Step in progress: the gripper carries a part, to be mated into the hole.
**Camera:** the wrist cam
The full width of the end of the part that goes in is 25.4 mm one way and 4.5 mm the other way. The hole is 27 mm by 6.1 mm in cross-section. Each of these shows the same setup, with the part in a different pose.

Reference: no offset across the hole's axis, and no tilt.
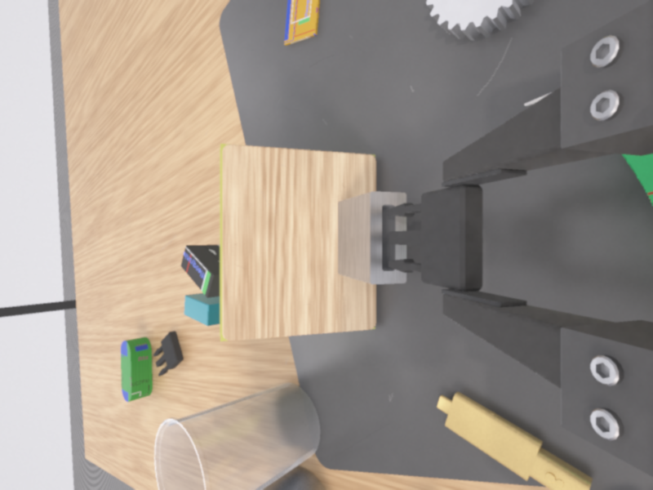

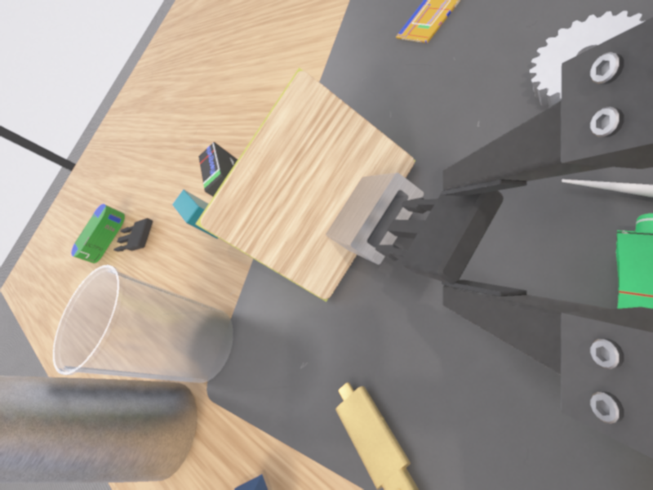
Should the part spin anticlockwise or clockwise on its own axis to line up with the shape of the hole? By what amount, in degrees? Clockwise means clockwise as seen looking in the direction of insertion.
0.1 degrees clockwise

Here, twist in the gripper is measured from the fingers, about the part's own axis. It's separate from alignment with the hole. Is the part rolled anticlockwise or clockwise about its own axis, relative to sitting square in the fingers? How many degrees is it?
31.8 degrees clockwise

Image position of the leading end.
(393, 227)

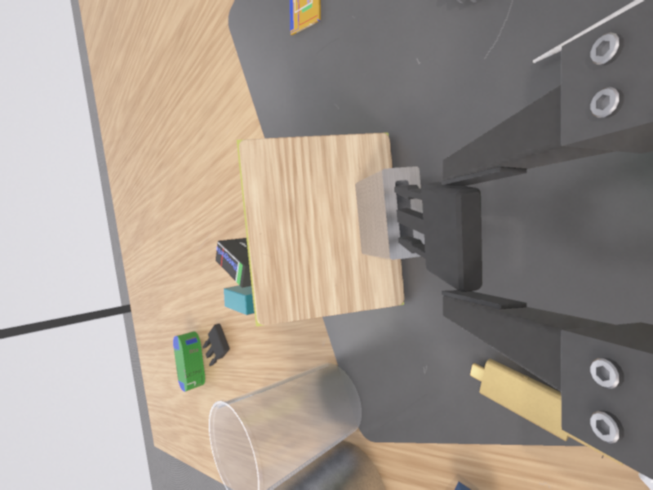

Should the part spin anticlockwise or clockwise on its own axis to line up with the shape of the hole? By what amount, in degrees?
4.1 degrees clockwise

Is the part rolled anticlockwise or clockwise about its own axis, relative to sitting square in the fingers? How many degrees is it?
10.1 degrees anticlockwise

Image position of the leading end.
(401, 214)

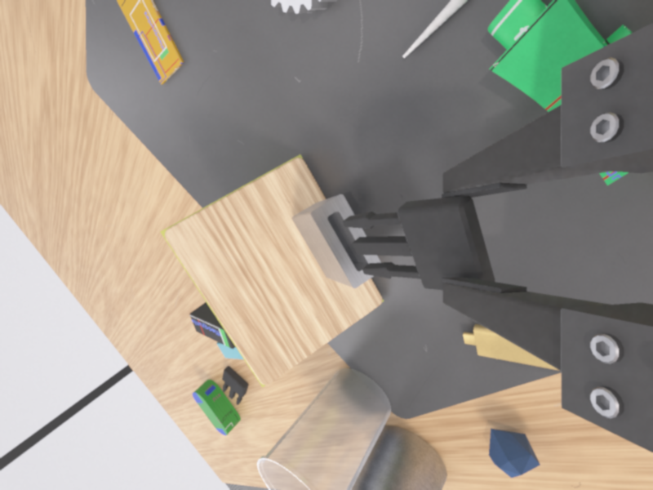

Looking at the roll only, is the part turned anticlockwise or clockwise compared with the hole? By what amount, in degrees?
1.4 degrees clockwise

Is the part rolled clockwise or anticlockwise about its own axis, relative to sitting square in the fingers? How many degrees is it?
29.7 degrees anticlockwise

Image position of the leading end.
(357, 245)

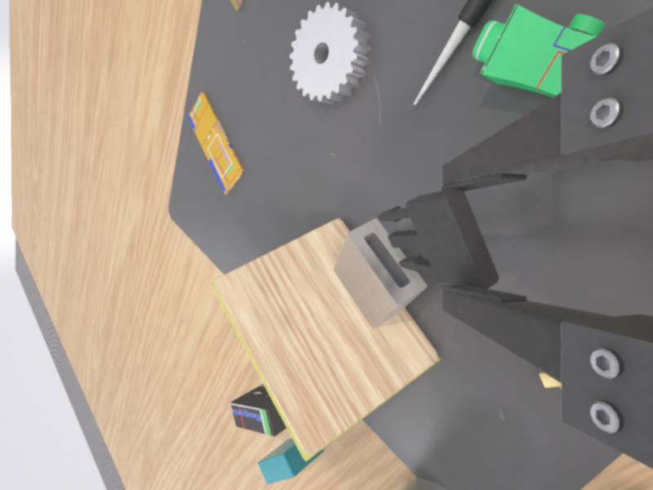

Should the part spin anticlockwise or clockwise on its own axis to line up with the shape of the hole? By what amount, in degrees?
0.6 degrees anticlockwise

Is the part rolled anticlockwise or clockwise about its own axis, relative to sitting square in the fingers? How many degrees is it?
26.3 degrees anticlockwise

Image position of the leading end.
(393, 239)

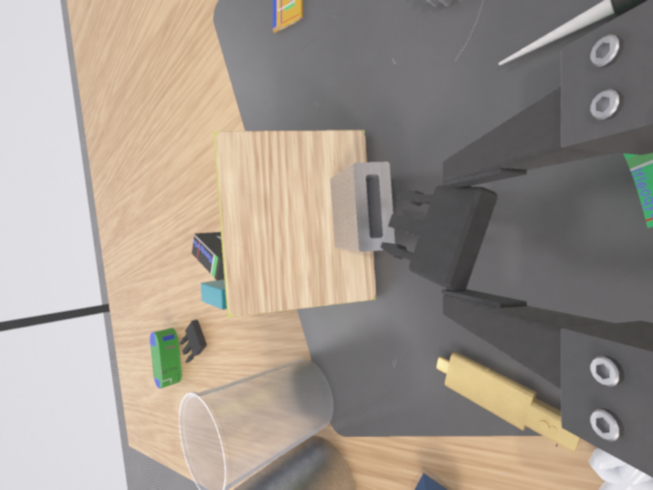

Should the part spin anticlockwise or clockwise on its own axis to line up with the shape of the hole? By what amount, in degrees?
20.4 degrees anticlockwise

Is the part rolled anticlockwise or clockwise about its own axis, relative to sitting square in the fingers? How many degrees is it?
15.8 degrees clockwise

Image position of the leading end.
(394, 221)

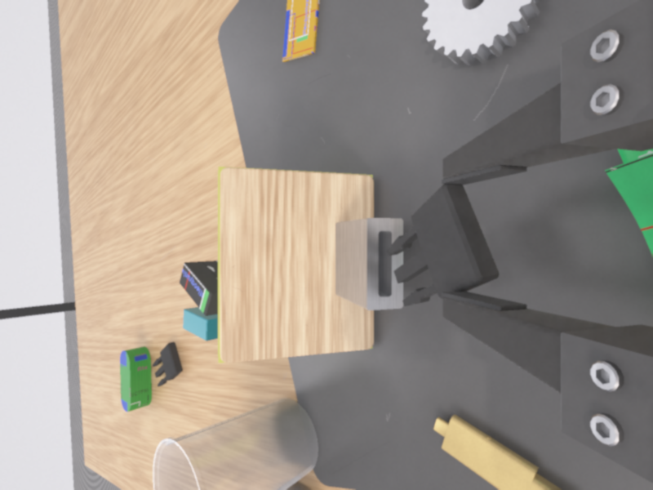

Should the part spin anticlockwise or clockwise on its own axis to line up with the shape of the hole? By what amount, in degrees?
8.4 degrees clockwise

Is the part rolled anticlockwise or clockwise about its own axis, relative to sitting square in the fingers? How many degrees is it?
8.8 degrees anticlockwise

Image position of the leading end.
(400, 276)
